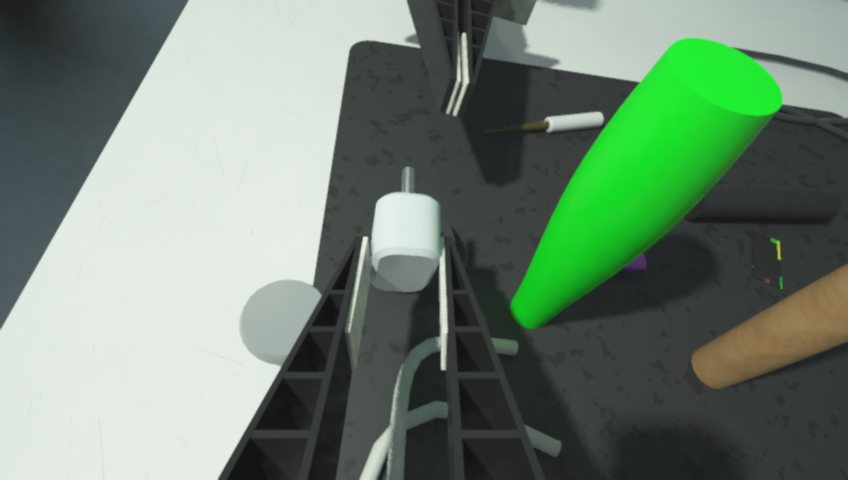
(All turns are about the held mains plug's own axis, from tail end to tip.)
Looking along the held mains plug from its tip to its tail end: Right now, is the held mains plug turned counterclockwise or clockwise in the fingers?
Counterclockwise
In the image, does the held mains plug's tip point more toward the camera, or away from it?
Away
